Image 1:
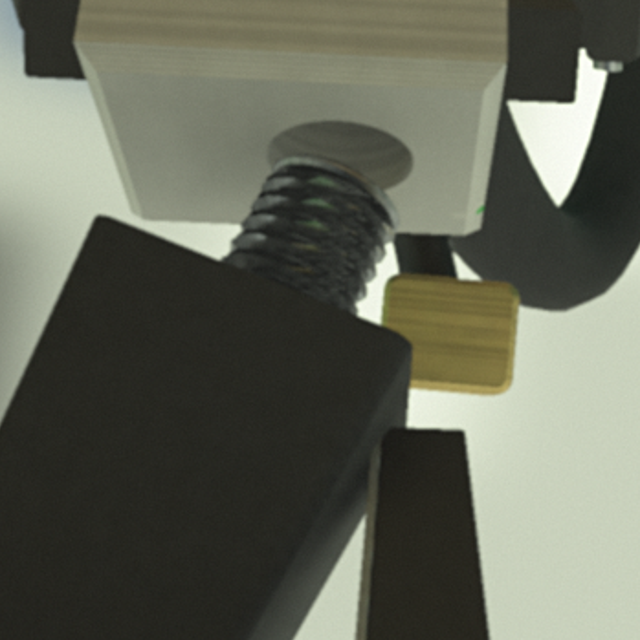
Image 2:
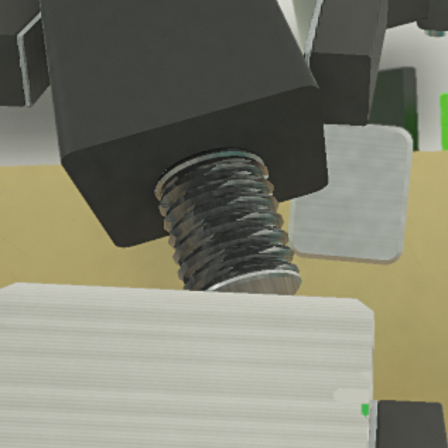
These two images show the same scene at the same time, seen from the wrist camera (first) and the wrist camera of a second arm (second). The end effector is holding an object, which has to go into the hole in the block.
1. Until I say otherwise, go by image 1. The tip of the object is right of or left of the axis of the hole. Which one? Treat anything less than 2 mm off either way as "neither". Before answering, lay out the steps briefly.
Tip at (338,194), hole at (340,160)
Gap along the axis ≈ 4.4 mm
Pushed straight in, it lands at (340,159)
Its miss has a component of 0.1 px right
Scale that way ≈ 8.9 px/mm
Offset = 0.1 / 8.9 = 0.0 mm
Answer: neither
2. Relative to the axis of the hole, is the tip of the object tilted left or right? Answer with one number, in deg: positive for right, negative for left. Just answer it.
+21
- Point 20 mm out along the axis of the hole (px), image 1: (329,322)
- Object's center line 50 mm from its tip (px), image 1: (122,610)
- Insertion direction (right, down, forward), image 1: [0.02, -0.90, 0.43]
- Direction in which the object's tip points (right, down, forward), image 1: [0.38, -0.83, 0.41]
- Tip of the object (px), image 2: (247,300)
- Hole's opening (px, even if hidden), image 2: (244,332)
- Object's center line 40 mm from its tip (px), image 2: (172,50)
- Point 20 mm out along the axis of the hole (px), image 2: (257,192)
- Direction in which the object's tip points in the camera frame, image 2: [0.32, 0.90, -0.31]
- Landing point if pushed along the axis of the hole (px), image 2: (244,332)
